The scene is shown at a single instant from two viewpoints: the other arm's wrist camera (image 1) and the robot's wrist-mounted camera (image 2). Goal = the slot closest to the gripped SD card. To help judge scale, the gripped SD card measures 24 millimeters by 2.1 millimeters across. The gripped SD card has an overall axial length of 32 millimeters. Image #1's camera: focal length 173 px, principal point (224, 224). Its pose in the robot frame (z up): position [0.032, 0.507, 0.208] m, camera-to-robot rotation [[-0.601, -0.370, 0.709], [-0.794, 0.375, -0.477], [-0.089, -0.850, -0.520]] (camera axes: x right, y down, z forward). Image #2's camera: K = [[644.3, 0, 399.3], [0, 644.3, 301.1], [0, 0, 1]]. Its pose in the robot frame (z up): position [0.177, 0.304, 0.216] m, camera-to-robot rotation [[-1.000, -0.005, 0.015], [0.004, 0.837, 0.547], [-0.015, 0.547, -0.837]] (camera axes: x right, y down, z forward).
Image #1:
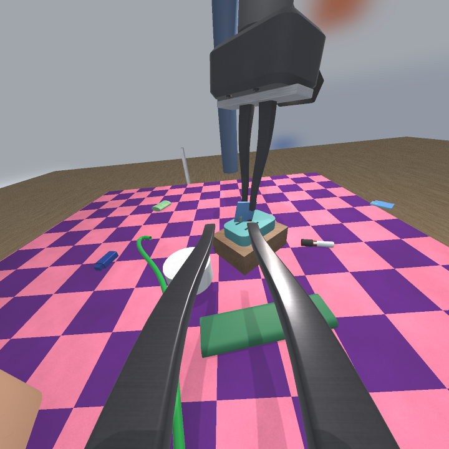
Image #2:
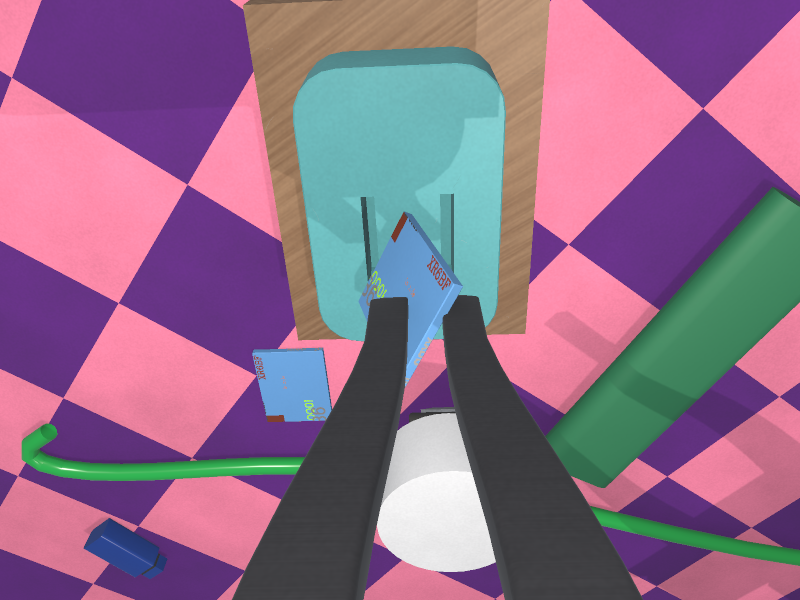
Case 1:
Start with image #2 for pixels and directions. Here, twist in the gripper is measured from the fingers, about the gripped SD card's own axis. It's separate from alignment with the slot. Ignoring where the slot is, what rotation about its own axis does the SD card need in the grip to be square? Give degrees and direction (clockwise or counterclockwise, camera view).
30° counterclockwise

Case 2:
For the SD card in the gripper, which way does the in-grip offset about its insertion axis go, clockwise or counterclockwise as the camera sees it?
clockwise

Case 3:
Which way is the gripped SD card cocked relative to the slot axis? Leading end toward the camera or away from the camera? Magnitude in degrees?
away, 2 deg

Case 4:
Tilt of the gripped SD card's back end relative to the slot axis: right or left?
right

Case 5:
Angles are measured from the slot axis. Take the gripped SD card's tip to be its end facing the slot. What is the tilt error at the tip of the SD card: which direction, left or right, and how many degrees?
Left, 17°

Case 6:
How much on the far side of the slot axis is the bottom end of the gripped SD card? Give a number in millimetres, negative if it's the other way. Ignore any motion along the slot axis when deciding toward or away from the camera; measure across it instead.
1.4

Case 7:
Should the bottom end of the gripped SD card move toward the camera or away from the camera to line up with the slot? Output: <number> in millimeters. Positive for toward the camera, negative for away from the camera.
1.4

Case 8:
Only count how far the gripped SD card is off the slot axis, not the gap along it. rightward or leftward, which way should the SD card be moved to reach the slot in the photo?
leftward

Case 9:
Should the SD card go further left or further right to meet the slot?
left

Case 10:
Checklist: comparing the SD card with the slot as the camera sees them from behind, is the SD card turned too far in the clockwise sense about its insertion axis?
Yes

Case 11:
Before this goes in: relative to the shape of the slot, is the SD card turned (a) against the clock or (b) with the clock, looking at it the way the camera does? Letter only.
b
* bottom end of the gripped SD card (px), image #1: (242, 221)
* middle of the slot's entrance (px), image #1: (242, 221)
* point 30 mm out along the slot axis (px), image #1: (241, 200)
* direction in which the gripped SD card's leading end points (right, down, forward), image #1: [-0.09, 0.71, 0.70]
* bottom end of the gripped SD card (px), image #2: (384, 258)
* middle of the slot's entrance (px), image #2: (371, 247)
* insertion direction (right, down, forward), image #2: [0.02, -0.55, 0.84]
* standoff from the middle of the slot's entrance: 2.0 mm
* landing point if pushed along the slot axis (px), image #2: (384, 254)
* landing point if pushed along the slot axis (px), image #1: (242, 222)

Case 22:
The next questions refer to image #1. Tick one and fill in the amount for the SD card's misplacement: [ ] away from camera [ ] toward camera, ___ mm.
Toward camera, 3.3 mm

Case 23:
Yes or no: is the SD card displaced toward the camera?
Yes

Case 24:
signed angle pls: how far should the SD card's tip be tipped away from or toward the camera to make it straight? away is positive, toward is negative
-13°
